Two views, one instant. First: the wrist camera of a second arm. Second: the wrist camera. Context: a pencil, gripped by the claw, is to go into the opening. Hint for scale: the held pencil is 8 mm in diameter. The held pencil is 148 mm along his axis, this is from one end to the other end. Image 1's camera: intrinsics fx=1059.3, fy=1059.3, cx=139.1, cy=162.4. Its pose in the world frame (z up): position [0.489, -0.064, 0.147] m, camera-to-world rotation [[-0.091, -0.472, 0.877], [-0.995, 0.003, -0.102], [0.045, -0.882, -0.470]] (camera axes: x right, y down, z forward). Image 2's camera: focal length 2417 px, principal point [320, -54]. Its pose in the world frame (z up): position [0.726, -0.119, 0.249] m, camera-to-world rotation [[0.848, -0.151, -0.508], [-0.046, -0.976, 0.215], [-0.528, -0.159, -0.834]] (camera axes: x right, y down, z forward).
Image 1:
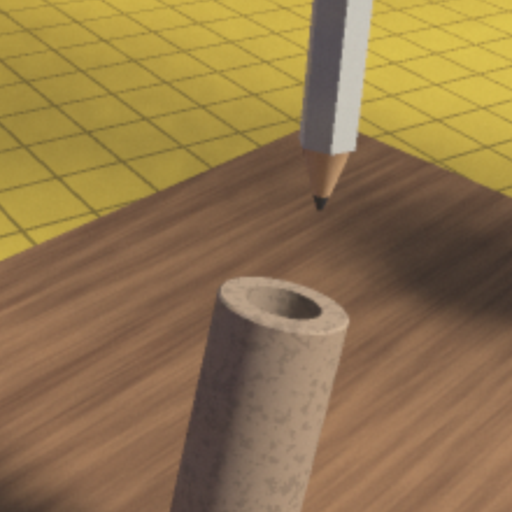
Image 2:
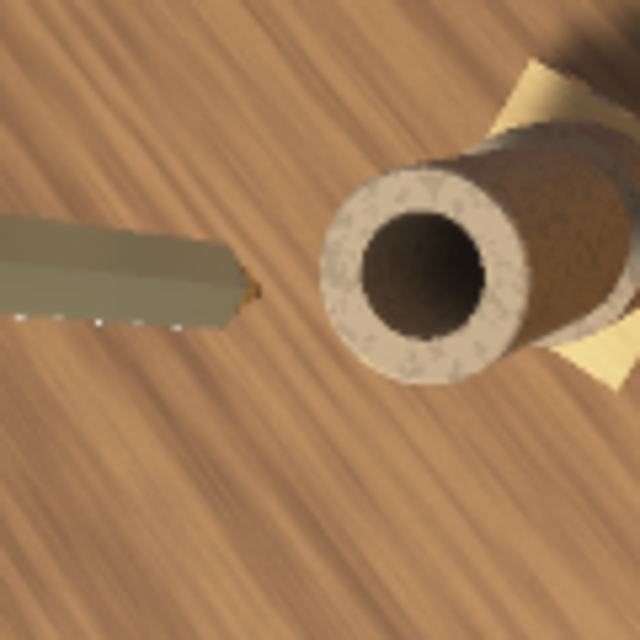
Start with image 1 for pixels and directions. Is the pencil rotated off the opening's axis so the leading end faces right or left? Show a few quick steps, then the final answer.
Leading end at [319, 210]
20 mm back along its center line: [334, 70]
If it were straight, that would be at [353, 69]
The difference has a component of 17.9 px left
At about 7.66 px/mm, that's 17.9 / 7.66 = 2.3 mm
Its back end leans asin(2.3 / 20) = 7° that way, so its leading end points right
Answer: right
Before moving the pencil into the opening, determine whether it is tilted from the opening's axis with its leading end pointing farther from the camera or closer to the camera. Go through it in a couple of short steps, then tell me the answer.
If it were straight, the pencil would be seen about 75° from end-on
It's seen about 67° from end-on
Its back end leans 75 - 67 = 8° closer to the camera, so its leading end points farther from the camera
Answer: farther
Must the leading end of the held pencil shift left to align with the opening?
yes
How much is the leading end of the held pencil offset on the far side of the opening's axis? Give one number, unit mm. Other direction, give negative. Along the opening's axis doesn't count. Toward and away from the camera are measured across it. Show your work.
Image 1: leading end at [319, 210], opening at [283, 302]
Image 2: leading end at [258, 290], opening at [422, 275]
Let g be the gap along the axis, d the offset away from image 1's camera, and s the offset to the right in image 1
s ≈ 2.0 mm
In image 1 it looks 13.6 mm out along the axis: 0.94 g + 0.35 d = 13.6
In image 2 it looks 13.8 mm out along the axis: 0.3 g - 0.81 d + 0.51 s = 13.8
Solving: g = 17.9 mm, d = -9.2 mm
Answer: -9.2
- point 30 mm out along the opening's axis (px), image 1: [328, 111]
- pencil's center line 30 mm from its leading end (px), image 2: [79, 272]
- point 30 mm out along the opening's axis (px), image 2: [314, 311]
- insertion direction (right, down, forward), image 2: [0.33, 0.03, 0.94]
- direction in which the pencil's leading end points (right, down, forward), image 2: [0.42, 0.17, 0.89]
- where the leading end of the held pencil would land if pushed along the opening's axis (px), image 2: [326, 271]
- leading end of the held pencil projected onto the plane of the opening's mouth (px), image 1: [291, 327]
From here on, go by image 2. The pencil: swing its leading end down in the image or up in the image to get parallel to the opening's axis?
up
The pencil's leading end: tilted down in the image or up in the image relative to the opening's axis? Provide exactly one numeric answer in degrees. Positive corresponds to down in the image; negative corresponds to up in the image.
10
